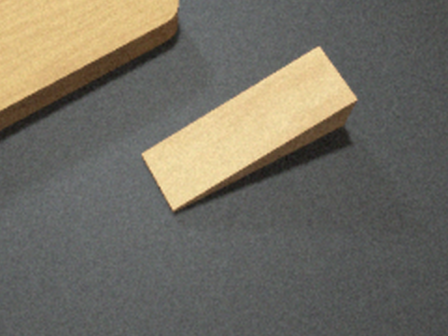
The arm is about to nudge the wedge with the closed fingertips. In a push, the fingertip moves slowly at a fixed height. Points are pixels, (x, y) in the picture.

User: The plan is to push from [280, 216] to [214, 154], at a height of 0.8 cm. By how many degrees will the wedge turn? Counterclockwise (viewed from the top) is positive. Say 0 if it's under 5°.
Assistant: -28
